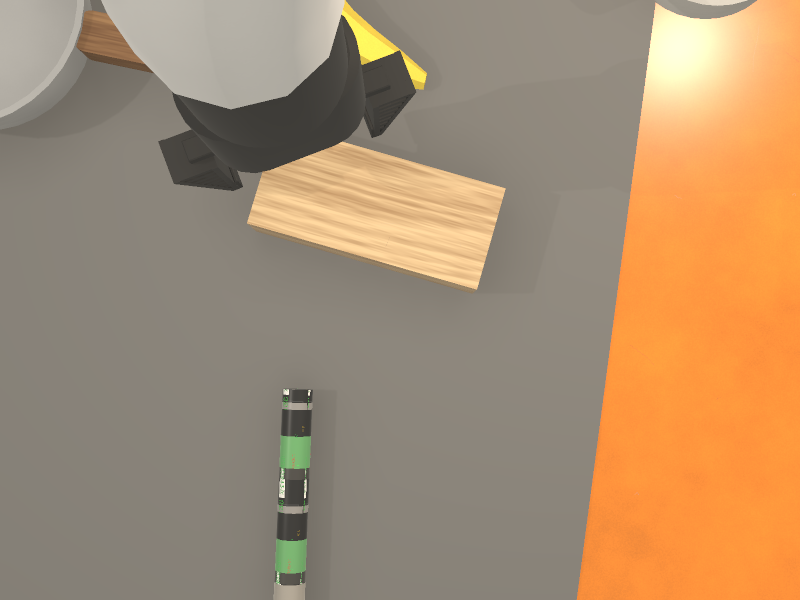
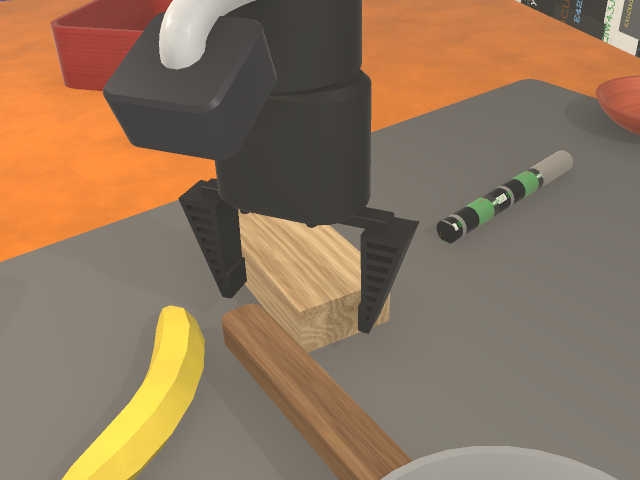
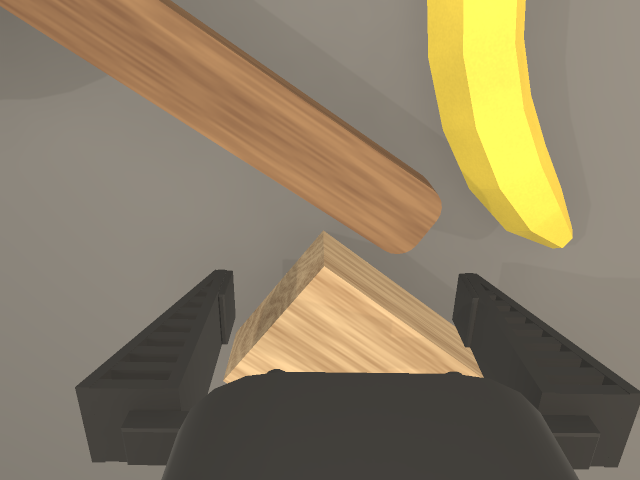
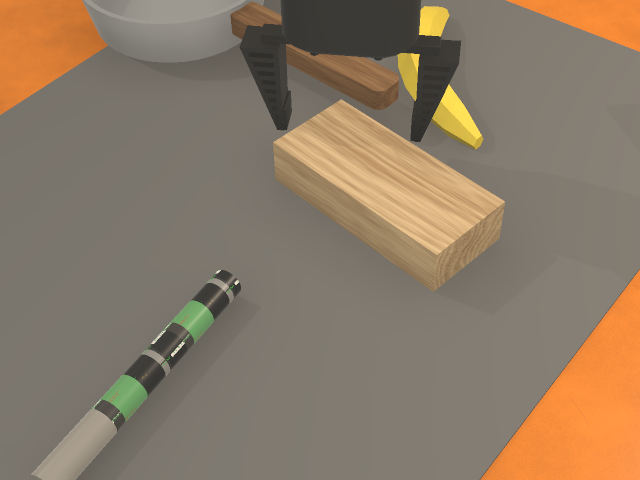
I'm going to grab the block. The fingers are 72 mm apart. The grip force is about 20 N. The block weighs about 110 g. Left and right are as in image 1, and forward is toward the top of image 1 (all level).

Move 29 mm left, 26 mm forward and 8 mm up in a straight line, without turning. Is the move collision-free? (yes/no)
no
